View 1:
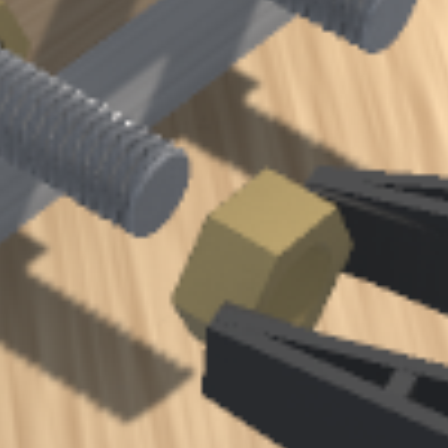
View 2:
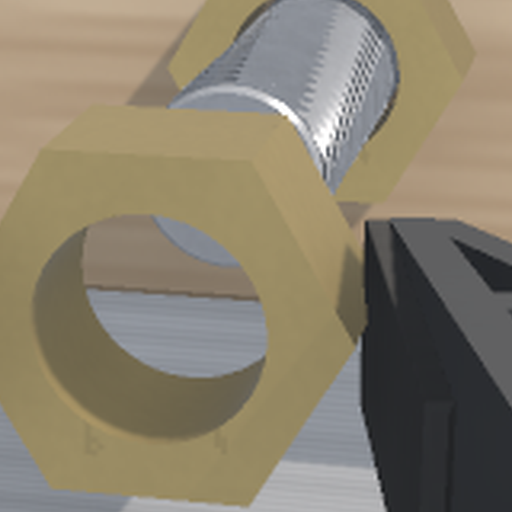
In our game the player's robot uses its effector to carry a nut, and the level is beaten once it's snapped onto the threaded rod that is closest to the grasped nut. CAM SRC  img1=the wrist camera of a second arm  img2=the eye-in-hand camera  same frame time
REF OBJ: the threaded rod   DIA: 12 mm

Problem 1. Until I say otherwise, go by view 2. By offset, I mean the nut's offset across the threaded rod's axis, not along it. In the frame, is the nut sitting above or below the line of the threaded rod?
Below
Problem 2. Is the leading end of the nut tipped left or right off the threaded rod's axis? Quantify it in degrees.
0.0 degrees
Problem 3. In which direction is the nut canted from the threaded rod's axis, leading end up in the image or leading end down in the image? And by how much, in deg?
0.2 degrees up
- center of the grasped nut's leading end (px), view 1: (227, 252)
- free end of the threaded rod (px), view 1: (162, 195)
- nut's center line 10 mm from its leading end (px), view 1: (295, 292)
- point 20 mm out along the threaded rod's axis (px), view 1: (298, 274)
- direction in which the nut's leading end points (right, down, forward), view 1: [-0.75, -0.52, 0.40]
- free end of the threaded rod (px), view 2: (229, 179)
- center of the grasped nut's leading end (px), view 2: (190, 272)
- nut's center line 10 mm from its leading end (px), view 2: (148, 330)
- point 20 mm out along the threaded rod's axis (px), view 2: (149, 280)
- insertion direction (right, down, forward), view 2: [0.23, -0.34, 0.91]
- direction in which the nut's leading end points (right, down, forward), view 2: [0.23, -0.34, 0.91]
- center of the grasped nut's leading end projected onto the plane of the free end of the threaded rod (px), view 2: (227, 222)
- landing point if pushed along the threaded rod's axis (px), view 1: (159, 213)
